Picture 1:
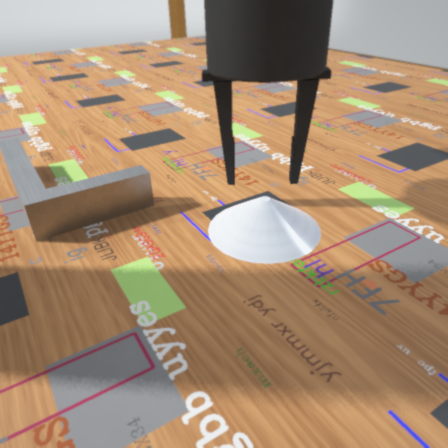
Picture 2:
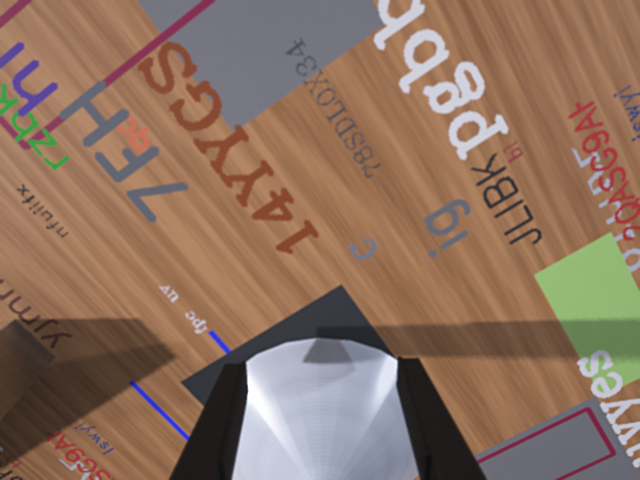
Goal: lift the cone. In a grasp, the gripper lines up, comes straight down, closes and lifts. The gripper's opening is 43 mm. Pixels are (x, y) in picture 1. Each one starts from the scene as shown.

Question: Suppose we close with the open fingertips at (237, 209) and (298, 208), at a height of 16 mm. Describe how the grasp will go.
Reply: It slips out of the fingers as they lift.

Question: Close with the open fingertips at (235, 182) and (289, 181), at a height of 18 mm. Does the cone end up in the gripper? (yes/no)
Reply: no
